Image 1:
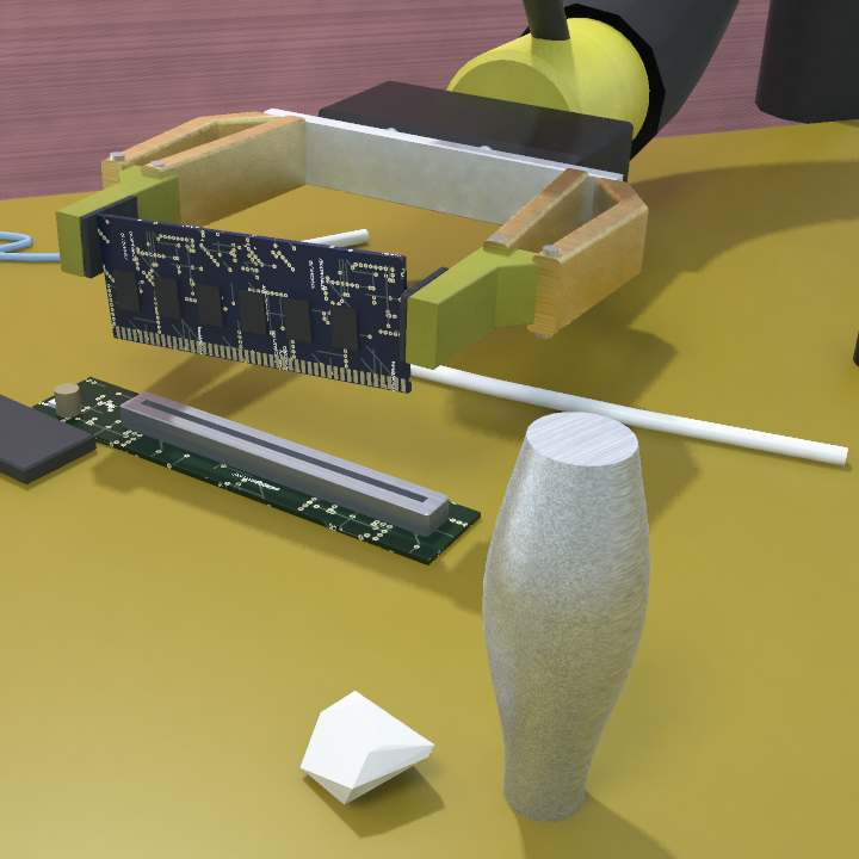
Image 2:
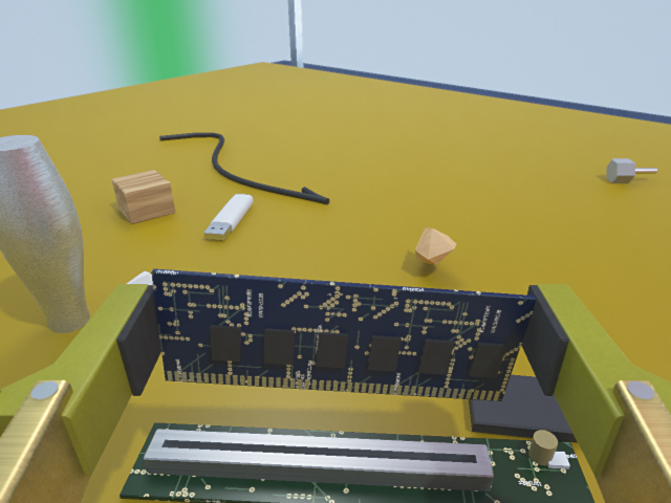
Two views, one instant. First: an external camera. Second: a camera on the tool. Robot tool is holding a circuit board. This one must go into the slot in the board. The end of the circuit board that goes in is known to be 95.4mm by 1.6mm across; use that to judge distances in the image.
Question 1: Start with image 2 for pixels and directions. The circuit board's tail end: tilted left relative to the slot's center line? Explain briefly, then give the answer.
Leading end at x=335, y=389
30 mm back along its center line: x=345, y=304
If it were straight, that would be at x=335, y=303
The difference has a component of 9.9 px right
At about 3.93 px/mm, that's 9.9 / 3.93 = 2.5 mm
Its tail end leans asin(2.5 / 30) = 5° that way, so its leading end points left
Answer: No
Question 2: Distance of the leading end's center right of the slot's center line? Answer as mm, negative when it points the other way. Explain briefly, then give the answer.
Leading end at x=335, y=389, slot at x=317, y=451
Gap along the axis ≈ 24.9 mm
Pushed straight in, it lands at x=336, y=448
Its miss has a component of 19.3 px right
Scale that way ≈ 3.24 px/mm
Offset = 19.3 / 3.24 = 6.0 mm
Answer: +6.0
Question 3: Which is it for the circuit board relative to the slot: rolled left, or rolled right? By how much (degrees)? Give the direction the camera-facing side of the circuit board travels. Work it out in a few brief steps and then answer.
Across its leading end, its midline runs from x=175, y=379 to x=492, y=399
Matched to the slot, that would run from x=177, y=373 to x=494, y=406
So it's rolled about 3° right
Answer: Right, 3 degrees
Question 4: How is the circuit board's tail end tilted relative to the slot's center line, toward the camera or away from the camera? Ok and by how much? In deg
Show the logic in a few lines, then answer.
Leading end at x=335, y=389
30 mm back along its center line: x=345, y=304
If it were straight, that would be at x=335, y=303
The difference has a component of 0.6 px toward the camera
At about 2.31 px/mm, that's 0.6 / 2.31 = 0.3 mm
Its tail end leans asin(0.3 / 30) = 1° that way, so its leading end points away from the camera
Answer: Toward, 1 degree
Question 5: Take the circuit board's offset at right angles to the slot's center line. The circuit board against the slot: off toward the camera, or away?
away
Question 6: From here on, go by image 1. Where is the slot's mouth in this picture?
x=276, y=448
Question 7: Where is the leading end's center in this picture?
x=254, y=363
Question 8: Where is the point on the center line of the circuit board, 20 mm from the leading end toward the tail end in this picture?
x=247, y=293
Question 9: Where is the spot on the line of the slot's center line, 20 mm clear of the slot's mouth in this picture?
x=275, y=383
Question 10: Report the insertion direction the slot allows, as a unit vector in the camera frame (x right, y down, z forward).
[-0.04, 0.88, 0.48]
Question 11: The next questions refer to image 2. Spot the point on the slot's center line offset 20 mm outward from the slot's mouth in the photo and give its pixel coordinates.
x=315, y=404
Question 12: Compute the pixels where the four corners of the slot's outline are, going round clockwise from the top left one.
x=168, y=439, x=471, y=454, x=473, y=462, x=165, y=447
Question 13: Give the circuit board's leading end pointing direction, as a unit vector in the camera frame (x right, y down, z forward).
[-0.08, 0.86, 0.51]
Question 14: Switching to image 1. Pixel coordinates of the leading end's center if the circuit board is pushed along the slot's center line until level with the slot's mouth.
x=256, y=444
